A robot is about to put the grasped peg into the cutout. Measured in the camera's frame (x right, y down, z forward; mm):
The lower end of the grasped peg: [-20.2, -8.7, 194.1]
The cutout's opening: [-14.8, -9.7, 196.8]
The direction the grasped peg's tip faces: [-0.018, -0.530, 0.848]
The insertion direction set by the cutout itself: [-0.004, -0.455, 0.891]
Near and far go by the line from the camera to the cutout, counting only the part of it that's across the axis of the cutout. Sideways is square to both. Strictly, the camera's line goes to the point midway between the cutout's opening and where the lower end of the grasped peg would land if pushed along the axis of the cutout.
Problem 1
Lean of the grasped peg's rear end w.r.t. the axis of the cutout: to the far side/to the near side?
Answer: far side
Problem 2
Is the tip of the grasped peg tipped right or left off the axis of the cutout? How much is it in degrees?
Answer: 2° left
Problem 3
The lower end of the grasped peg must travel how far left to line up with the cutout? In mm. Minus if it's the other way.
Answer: -5.3
